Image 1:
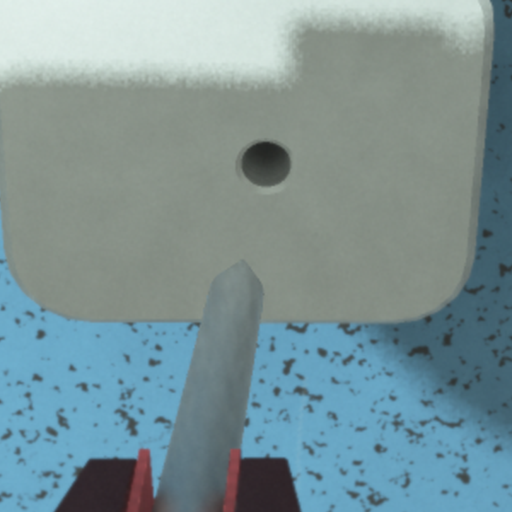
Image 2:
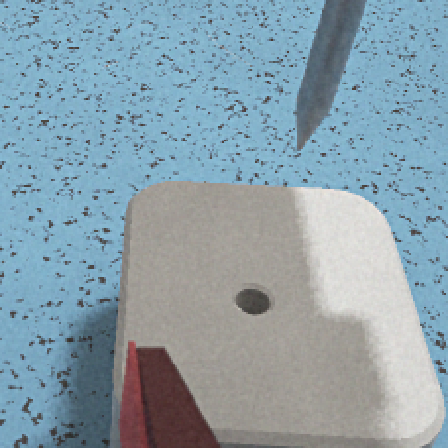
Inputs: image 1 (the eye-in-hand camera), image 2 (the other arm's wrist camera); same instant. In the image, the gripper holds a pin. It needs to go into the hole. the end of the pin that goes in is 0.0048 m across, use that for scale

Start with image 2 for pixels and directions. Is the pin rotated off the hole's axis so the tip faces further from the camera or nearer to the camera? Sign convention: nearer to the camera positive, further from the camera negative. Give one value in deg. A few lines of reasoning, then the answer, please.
Tip at [299, 148]
20 mm back along its center line: [340, 19]
If it were straight, that would be at [325, 20]
The difference has a component of 3.8 px further from the camera
At about 3.64 px/mm, that's 3.8 / 3.64 = 1.0 mm
Its back end leans asin(1.0 / 20) = 3° that way, so its tip points nearer to the camera
Answer: +3
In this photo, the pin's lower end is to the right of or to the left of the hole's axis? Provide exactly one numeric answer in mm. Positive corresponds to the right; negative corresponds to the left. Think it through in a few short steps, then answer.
Tip at [299, 148], hole at [253, 298]
Gap along the axis ≈ 29.8 mm
Pushed straight in, it lands at [269, 293]
Its miss has a component of 14.7 px to the right
Scale that way ≈ 6.23 px/mm
Offset = 14.7 / 6.23 = 2.4 mm
Answer: +2.4
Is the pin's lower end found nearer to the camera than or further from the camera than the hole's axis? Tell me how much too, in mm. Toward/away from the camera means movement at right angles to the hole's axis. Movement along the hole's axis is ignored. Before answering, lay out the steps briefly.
Image 2: tip at [299, 148], hole at [253, 298]
Image 1: tip at [242, 263], hole at [266, 166]
Let g be the gap along the axis, d the offset away from image 2's camera, and s the offset to the right in image 2
s ≈ 2.4 mm
In image 2 it looks 21.9 mm out along the axis: 0.69 g + 0.73 d - 0.01 s = 21.9
In image 1 it looks -1.5 mm across the axis (right is positive): -0.99 d + 0.17 s = -1.5
Solving: g = 29.7 mm, d = 1.9 mm
Answer: 1.9 mm further
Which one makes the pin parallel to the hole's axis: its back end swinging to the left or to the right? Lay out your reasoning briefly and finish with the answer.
Tip at [299, 148]
20 mm back along its center line: [340, 19]
If it were straight, that would be at [325, 20]
The difference has a component of 14.2 px to the right
At about 8.19 px/mm, that's 14.2 / 8.19 = 1.7 mm
Its back end leans asin(1.7 / 20) = 5° that way, so its tip points to the left
Answer: Left
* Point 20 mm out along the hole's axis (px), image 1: [260, 242]
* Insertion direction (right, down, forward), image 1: [-0.12, -0.41, 0.91]
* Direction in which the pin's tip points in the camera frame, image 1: [-0.09, -0.32, 0.94]
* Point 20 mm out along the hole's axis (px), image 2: [270, 206]
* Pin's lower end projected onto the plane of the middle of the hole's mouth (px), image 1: [254, 144]
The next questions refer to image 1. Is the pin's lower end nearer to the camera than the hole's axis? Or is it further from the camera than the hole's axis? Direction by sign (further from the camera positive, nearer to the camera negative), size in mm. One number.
-2.6
